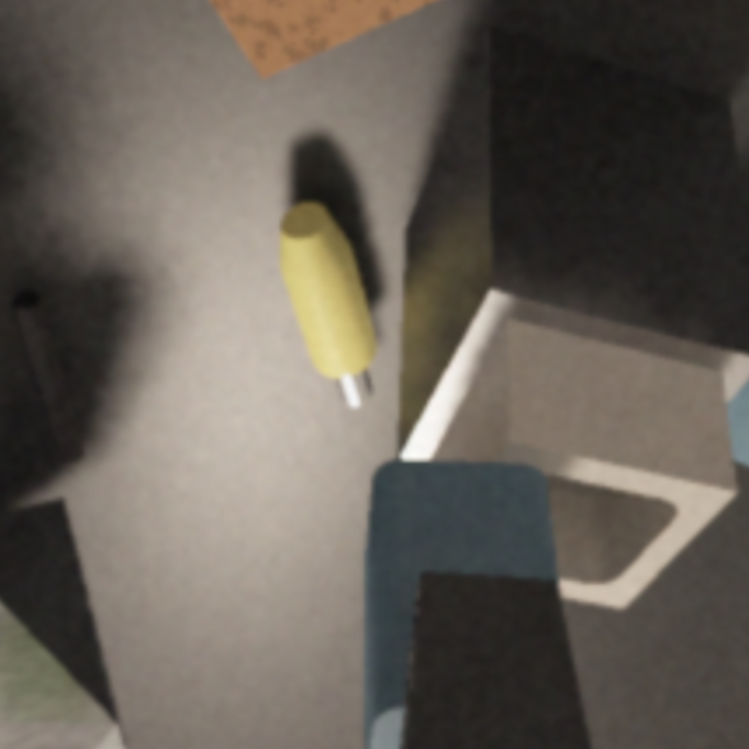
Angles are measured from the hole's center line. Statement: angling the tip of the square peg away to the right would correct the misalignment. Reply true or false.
true

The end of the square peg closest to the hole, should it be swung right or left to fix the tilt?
It should be swung right.

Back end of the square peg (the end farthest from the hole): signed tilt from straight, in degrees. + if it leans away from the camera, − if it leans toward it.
-10°

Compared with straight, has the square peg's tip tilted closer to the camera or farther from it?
Farther from the camera.

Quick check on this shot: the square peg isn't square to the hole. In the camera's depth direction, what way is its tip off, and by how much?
Away from the camera, 10°

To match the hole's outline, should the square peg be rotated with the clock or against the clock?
with

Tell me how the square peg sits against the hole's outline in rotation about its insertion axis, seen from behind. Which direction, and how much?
Counterclockwise, 13 degrees

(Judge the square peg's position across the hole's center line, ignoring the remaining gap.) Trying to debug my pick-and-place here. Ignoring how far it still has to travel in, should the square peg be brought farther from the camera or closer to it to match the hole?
Farther

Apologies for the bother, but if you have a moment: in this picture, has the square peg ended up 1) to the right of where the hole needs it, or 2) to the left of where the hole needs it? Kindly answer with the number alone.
2
